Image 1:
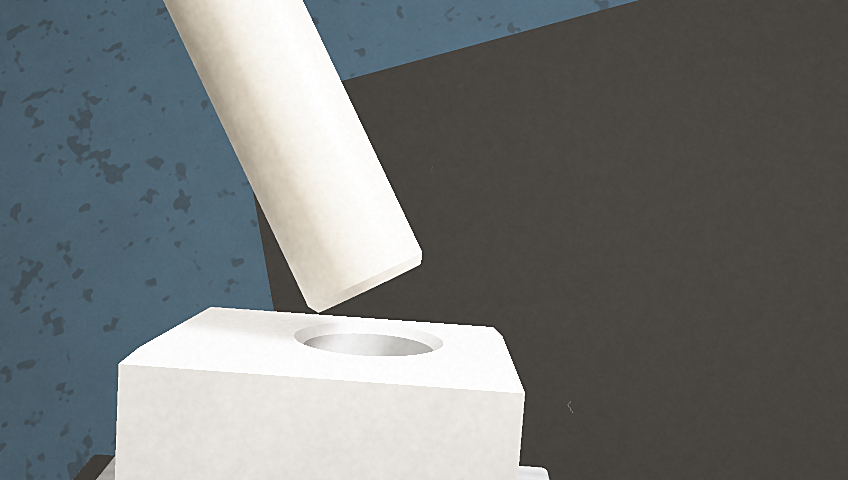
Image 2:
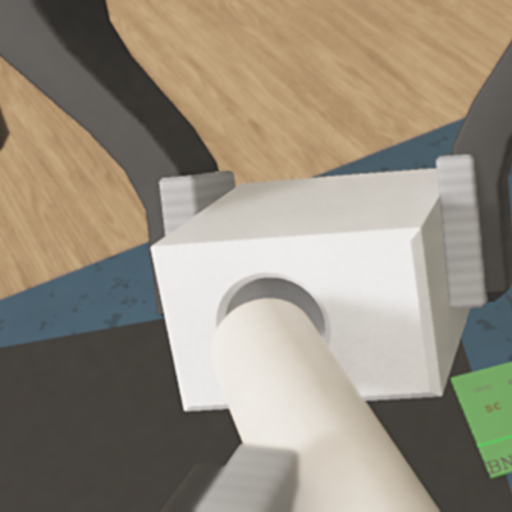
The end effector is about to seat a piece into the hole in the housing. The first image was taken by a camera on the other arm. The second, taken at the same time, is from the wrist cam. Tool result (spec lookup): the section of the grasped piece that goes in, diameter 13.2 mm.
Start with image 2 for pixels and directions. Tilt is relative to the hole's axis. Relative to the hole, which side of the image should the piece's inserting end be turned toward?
Right
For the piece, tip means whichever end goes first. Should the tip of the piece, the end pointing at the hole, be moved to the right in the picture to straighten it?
Yes
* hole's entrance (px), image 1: (369, 338)
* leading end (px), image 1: (369, 288)
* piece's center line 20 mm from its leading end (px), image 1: (288, 116)
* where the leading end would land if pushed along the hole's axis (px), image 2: (275, 327)
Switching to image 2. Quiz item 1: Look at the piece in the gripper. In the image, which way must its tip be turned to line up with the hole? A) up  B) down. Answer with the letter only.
B
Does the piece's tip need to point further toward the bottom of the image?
Yes
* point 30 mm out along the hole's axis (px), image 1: (387, 50)
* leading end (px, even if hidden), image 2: (262, 343)
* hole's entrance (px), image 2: (273, 327)
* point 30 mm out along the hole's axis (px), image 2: (183, 437)
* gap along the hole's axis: 5.4 mm
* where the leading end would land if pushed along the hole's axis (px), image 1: (366, 337)
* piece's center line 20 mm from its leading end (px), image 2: (299, 413)
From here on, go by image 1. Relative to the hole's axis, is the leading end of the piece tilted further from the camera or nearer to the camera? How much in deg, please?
8° nearer
